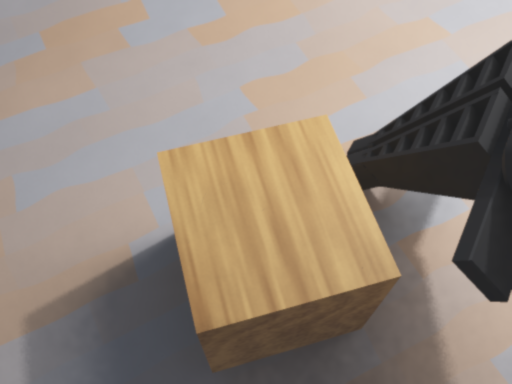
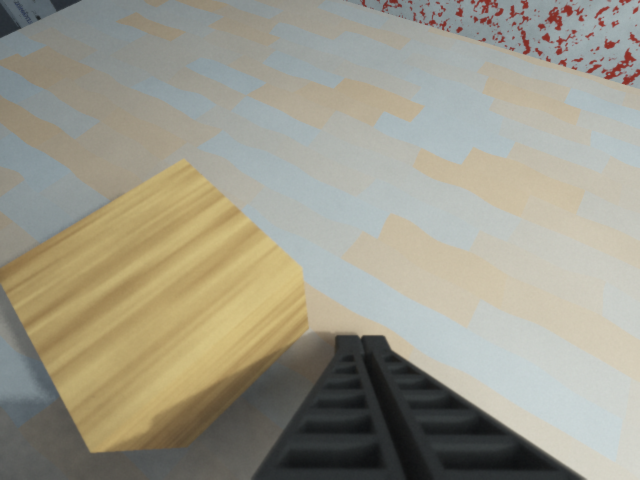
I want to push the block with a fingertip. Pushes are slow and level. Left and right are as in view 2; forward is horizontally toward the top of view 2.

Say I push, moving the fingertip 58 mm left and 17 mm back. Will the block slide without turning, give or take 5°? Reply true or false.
false
